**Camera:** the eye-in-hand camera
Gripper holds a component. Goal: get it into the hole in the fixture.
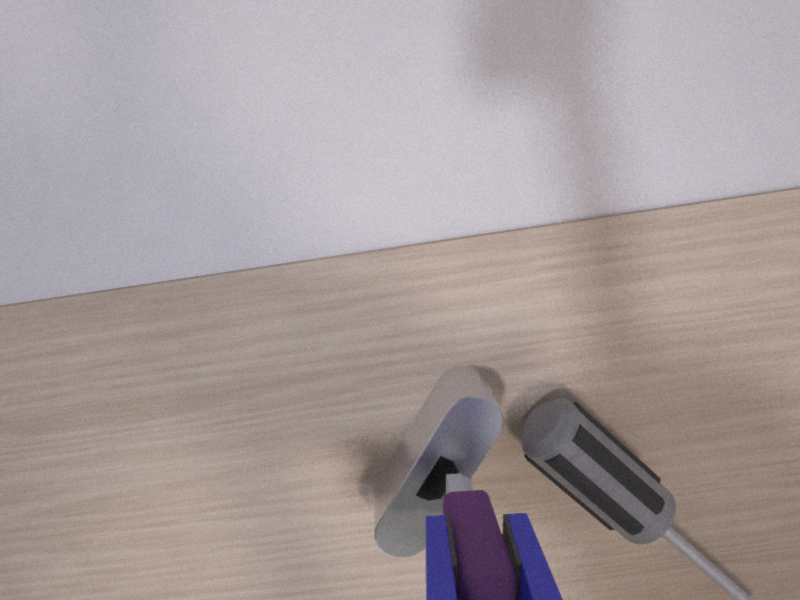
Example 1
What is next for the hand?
Twist the component 29 deg clockwise, as seen from its rear end. Move the component 0.005 m left and 0.004 m closer to the camera. Then push it straight in.

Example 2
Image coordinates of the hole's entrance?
x=438, y=480

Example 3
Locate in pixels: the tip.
x=457, y=494

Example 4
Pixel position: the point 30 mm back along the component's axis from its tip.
x=478, y=574

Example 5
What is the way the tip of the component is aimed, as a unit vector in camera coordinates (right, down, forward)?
[-0.07, -0.32, 0.94]

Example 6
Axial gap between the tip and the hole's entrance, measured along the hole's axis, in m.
0.004 m

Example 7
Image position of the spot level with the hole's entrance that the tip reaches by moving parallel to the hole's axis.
x=456, y=487
